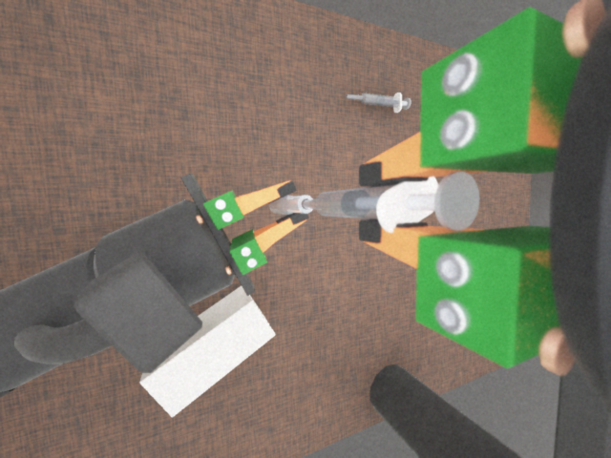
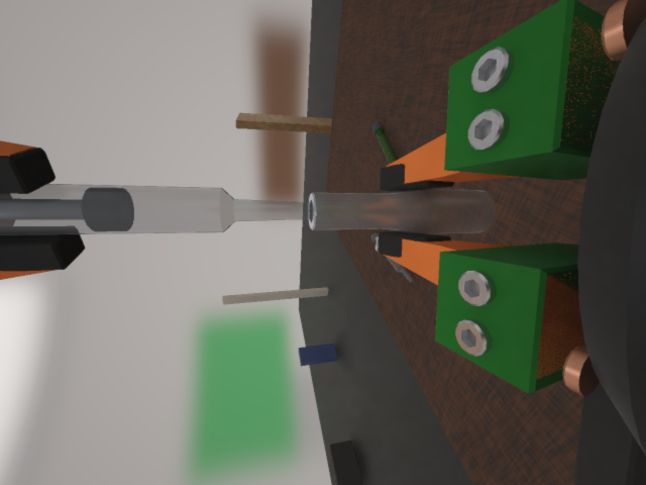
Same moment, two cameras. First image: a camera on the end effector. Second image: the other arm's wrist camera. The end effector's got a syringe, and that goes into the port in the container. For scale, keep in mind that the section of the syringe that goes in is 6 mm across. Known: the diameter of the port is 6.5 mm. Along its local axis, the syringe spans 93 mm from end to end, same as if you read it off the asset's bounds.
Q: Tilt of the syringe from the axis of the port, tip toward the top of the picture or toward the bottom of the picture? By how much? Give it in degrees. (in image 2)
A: 0 degrees

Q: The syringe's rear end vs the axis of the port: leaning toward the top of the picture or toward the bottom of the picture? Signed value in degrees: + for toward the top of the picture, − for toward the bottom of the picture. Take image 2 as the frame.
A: 0

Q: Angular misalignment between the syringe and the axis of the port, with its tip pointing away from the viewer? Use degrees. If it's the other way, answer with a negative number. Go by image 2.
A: 0

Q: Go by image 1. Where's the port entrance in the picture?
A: (306, 204)

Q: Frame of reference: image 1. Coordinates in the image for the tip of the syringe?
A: (306, 204)

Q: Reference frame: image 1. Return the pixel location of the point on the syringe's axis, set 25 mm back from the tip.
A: (327, 203)

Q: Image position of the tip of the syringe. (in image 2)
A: (310, 210)

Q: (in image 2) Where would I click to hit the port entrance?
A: (311, 211)

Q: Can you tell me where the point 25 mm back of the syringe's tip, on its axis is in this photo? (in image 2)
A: (216, 210)

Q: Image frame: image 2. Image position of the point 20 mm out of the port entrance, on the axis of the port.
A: (237, 211)

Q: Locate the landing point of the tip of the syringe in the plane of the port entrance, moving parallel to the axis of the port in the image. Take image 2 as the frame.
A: (311, 210)

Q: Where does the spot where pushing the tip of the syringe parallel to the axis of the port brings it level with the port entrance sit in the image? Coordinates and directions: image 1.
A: (306, 204)
